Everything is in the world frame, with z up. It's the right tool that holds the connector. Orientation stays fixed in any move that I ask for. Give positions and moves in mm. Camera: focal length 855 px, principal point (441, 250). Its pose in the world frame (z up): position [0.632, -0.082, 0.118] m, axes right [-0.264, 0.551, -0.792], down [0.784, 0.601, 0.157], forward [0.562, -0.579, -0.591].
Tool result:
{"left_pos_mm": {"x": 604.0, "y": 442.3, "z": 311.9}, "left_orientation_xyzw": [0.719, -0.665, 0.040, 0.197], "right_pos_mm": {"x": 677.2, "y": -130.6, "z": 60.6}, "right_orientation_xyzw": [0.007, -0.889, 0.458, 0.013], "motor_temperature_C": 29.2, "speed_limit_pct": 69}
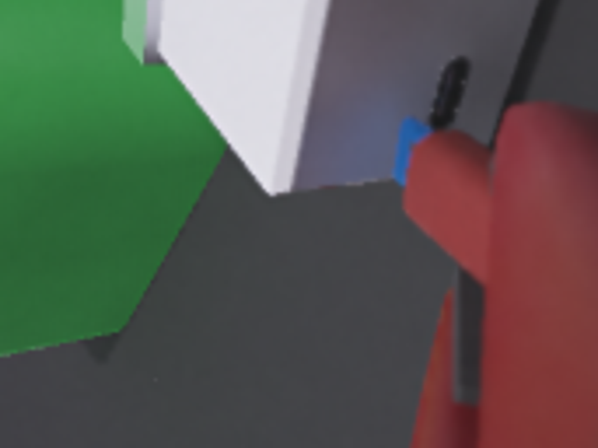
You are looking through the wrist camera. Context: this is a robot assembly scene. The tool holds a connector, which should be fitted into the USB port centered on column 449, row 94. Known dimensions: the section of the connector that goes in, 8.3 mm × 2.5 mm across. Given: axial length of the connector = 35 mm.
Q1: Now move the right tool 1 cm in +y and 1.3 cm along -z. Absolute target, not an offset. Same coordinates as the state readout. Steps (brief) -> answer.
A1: Now at {"x": 677.2, "y": -130.6, "z": 60.6}
Move by {"x": 0.0, "y": 10.0, "z": -13.0}
x: 677.2 + 0.0 = 677.2
y: -130.6 + 10.0 = -120.6
z: 60.6 - 13.0 = 47.6
Answer: {"x": 677.2, "y": -120.6, "z": 47.6}
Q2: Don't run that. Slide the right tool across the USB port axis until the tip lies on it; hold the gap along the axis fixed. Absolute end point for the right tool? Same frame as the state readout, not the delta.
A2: {"x": 671.5, "y": -130.6, "z": 54.5}
